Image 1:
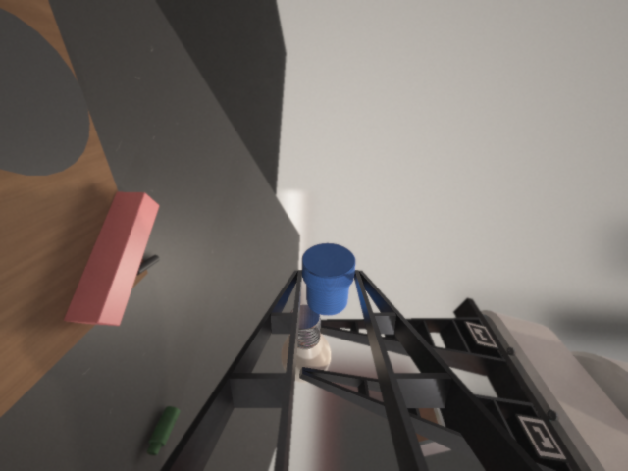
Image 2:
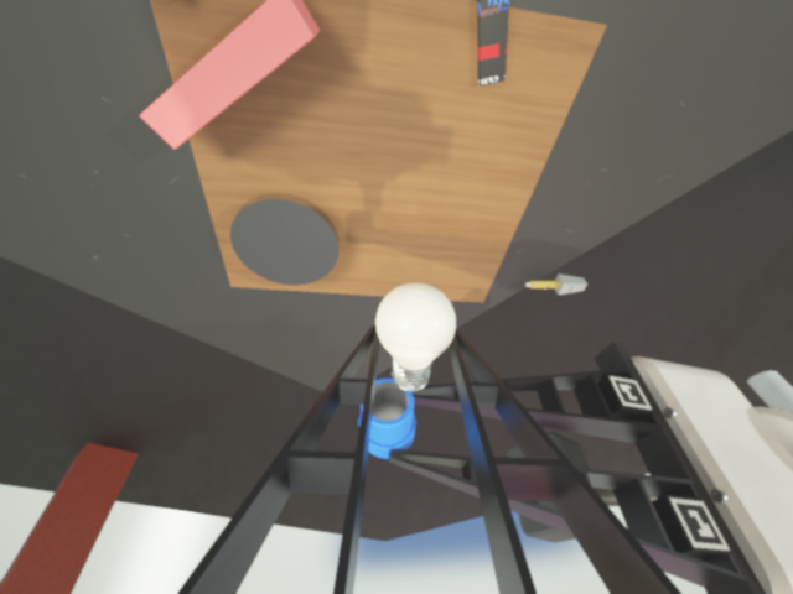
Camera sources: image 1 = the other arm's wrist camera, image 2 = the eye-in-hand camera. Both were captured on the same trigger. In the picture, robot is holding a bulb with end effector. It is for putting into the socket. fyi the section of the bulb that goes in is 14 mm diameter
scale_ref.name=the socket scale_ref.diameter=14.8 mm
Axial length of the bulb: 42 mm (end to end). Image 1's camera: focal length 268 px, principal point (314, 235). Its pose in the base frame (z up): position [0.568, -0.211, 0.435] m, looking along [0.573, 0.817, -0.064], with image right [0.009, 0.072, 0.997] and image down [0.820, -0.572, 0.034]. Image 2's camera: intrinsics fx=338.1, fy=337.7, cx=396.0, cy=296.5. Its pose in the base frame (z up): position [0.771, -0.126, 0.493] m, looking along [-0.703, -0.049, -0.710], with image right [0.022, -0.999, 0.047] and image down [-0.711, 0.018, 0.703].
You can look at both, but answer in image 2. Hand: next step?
Shift the bulb 7.9 mm left and 10.0 mm toward the camera. Then slide it straight in.
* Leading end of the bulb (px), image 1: (304, 316)
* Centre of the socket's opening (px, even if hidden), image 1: (327, 299)
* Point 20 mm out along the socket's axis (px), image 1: (325, 326)
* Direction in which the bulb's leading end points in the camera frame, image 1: [0.00, -0.82, -0.57]
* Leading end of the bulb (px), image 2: (410, 375)
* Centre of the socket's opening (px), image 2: (387, 400)
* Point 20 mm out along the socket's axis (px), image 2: (387, 368)
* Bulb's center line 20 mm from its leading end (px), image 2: (413, 341)
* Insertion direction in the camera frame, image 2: [-0.02, 0.72, 0.70]
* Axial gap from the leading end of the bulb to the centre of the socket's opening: 1.3 mm
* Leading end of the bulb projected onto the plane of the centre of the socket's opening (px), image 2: (410, 377)
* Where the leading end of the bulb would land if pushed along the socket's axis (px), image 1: (304, 314)
